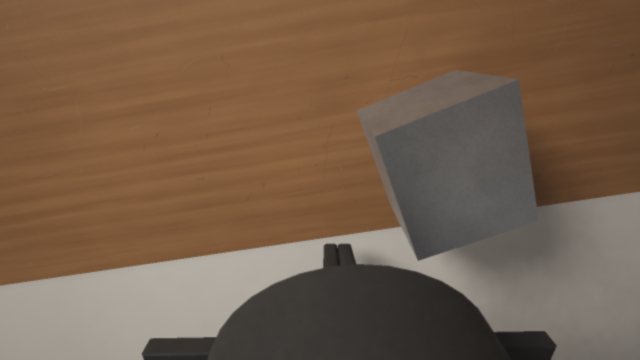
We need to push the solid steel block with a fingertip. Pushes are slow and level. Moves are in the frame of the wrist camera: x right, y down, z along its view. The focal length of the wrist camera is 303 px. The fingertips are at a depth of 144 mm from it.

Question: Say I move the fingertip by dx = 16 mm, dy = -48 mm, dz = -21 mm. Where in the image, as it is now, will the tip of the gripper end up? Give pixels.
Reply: [379, 141]

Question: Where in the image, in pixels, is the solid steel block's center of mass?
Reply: [437, 159]

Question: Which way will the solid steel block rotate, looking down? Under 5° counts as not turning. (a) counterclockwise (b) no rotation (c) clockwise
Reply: c

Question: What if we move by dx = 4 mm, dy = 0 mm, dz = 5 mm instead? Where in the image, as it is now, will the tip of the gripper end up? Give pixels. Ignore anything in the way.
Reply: [344, 245]

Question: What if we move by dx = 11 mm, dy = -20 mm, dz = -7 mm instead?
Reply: [362, 206]

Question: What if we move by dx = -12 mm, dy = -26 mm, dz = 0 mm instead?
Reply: [312, 194]
